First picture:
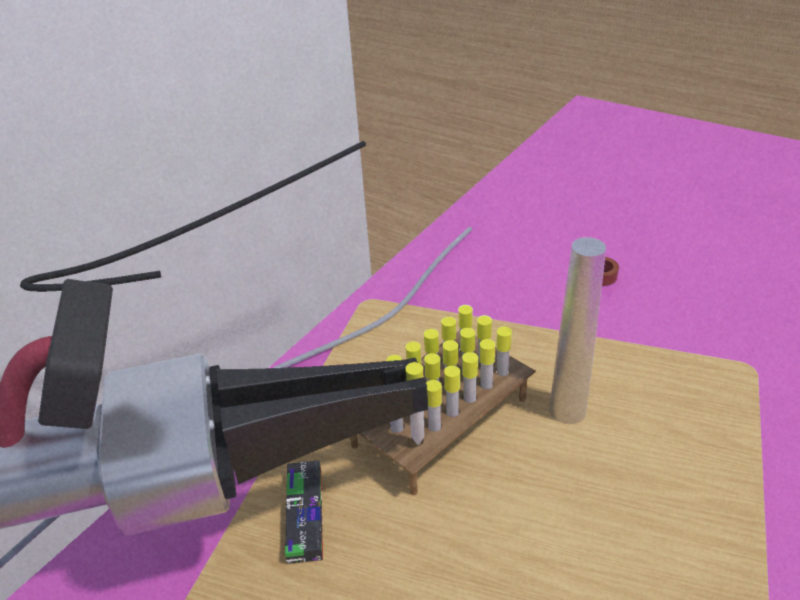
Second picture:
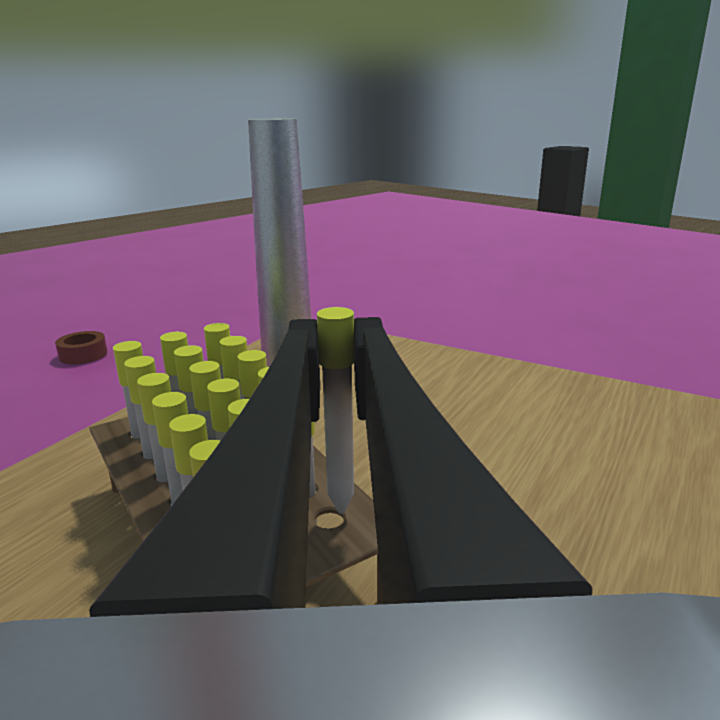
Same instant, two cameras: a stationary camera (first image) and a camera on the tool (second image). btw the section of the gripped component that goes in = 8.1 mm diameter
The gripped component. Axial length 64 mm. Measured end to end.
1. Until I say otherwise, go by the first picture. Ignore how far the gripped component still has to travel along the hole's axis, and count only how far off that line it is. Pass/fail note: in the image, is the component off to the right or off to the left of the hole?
Off to the right
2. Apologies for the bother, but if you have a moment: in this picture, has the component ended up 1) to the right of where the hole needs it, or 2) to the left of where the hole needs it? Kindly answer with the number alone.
1
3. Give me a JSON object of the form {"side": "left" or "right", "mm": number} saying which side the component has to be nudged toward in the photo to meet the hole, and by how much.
{"side": "left", "mm": 1.4}
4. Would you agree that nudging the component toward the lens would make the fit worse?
Yes
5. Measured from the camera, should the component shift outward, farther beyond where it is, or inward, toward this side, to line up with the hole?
Outward
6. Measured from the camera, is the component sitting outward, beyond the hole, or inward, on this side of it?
Inward
